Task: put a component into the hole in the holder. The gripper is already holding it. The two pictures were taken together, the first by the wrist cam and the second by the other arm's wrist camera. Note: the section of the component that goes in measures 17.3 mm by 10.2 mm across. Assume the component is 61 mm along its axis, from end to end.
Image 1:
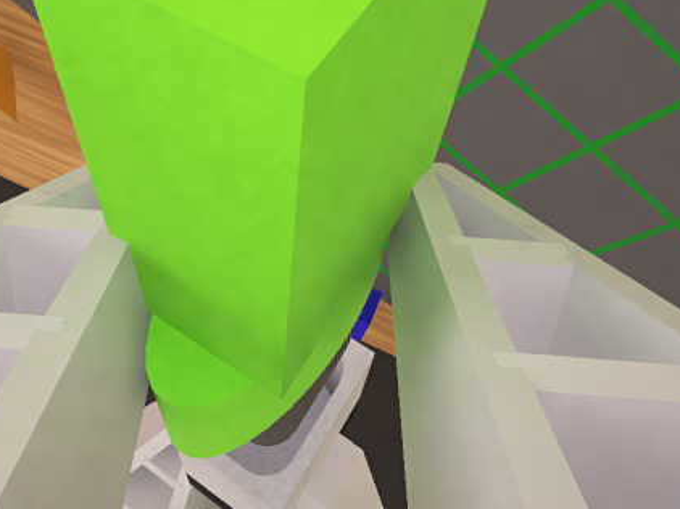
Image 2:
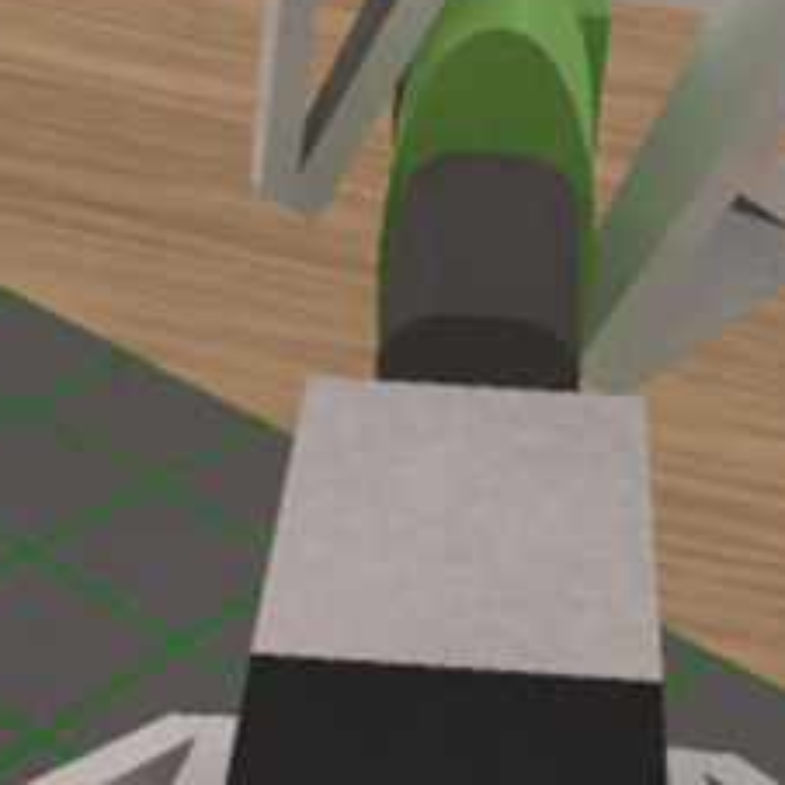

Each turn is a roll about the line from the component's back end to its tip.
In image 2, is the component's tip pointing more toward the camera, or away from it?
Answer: toward
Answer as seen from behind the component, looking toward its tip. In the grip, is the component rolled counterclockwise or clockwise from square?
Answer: clockwise
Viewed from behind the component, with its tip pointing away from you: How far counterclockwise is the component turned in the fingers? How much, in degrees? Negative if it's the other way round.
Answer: -30
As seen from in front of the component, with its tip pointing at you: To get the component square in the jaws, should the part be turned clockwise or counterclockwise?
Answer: clockwise
